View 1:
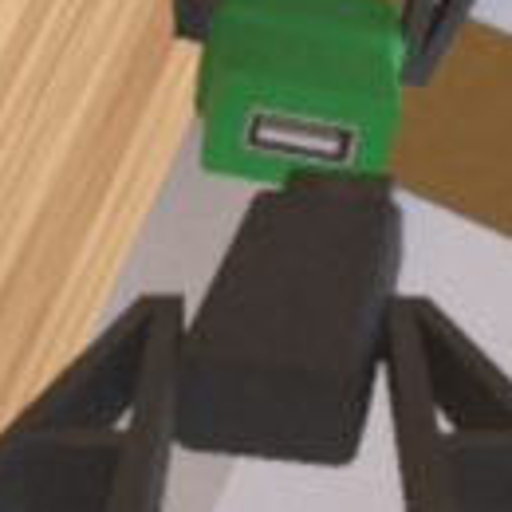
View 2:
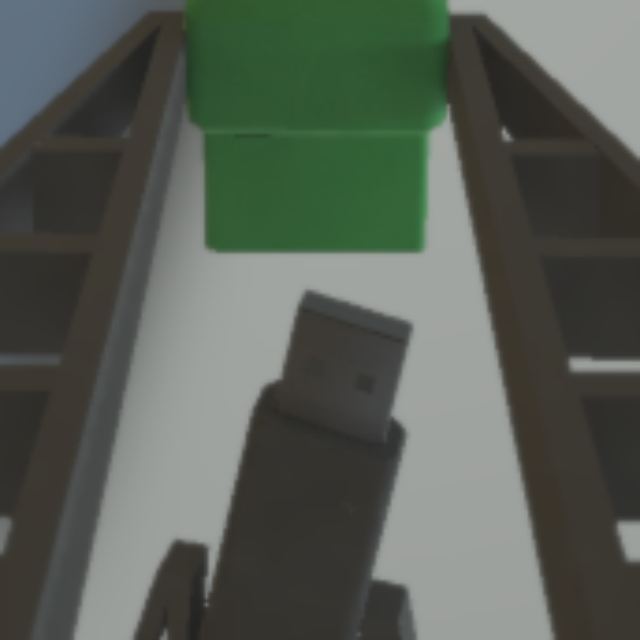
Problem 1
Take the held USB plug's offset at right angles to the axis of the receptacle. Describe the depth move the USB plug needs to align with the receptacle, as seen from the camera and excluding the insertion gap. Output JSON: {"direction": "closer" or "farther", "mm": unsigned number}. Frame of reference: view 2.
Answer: {"direction": "farther", "mm": 1}
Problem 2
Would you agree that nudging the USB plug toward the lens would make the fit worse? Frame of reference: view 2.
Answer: Yes
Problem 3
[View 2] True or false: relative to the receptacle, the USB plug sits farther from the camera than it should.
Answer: False
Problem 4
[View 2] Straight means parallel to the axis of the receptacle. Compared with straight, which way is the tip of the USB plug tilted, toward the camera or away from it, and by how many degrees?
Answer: Away from the camera, 9°
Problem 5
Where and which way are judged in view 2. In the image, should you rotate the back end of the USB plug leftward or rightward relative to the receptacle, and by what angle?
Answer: Rightward, 12°
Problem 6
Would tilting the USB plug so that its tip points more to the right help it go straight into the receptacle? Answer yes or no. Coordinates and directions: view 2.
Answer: no
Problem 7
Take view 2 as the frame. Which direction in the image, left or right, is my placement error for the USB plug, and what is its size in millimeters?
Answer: Right, 4 mm
